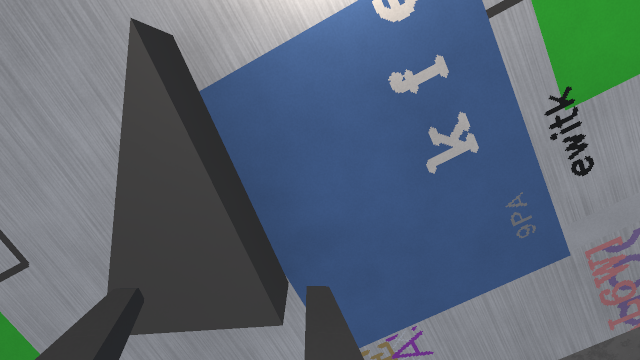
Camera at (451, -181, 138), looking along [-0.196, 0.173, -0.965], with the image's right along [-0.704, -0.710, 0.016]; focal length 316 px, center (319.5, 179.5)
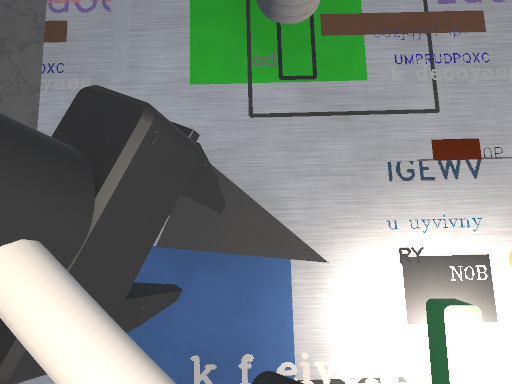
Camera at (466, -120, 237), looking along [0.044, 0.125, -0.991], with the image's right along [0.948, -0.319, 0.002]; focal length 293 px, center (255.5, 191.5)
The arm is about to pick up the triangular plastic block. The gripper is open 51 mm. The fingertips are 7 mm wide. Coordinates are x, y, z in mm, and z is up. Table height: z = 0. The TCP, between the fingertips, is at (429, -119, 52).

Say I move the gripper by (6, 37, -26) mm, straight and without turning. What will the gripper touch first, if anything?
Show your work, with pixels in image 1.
Path of the gripper's tip: (224, 292) to (171, 300)
Height above the table: 52 mm to 26 mm
After 37 mm, a finger hits the triangular plastic block at (258, 303).
Answer: The triangular plastic block
